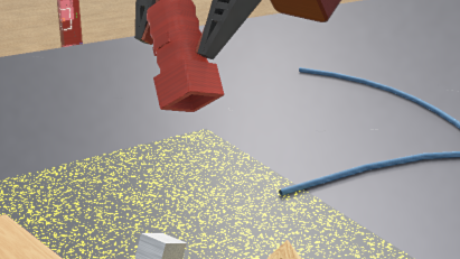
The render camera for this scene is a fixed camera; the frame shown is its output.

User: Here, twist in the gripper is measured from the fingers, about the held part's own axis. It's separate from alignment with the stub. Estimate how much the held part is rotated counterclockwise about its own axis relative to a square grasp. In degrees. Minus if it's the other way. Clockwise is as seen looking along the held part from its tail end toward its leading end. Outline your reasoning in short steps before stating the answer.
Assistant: Across its leading end, its midline runs from (176, 111) to (208, 92)
Square in the fingers, that would run from (174, 111) to (211, 93)
So it's rolled about 9° clockwise
Answer: -9

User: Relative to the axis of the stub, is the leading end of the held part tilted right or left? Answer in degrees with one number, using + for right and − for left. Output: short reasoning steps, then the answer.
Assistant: Leading end at (192, 102)
30 mm back along its center line: (178, 43)
If it were straight, that would be at (208, 38)
The difference has a component of 28.8 px left
At about 2.17 px/mm, that's 28.8 / 2.17 = 13.3 mm
Its tail end leans asin(13.3 / 30) = 26° that way, so its leading end points right
Answer: 26

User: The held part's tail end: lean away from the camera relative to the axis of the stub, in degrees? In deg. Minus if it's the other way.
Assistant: 22
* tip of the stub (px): (164, 238)
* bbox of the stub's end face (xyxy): [141, 233, 186, 243]
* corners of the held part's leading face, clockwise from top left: (158, 109), (191, 90), (226, 94), (193, 112)
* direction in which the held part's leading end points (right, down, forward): [0.24, 0.93, -0.28]
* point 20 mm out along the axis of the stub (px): (174, 196)
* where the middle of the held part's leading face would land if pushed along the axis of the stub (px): (157, 238)
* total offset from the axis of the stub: 5.5 mm
